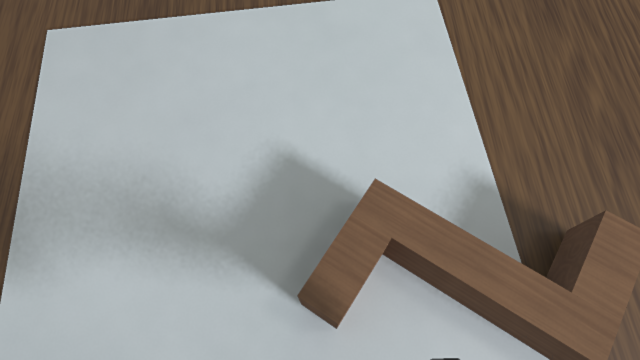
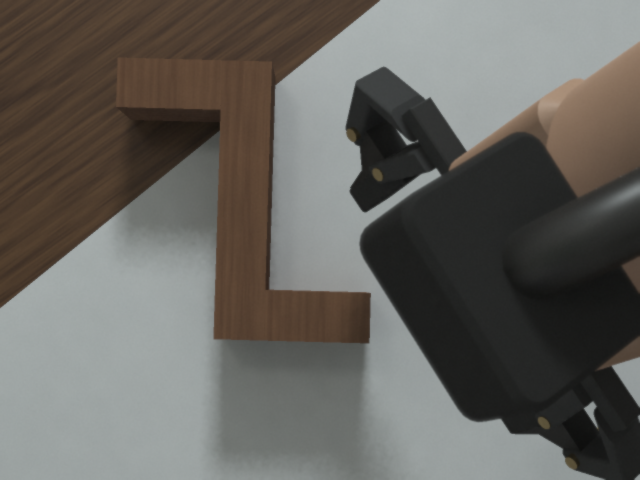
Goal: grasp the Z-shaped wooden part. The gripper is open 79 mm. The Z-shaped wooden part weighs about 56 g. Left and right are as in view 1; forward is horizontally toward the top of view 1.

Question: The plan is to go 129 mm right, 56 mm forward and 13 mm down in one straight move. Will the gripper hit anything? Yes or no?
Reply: No
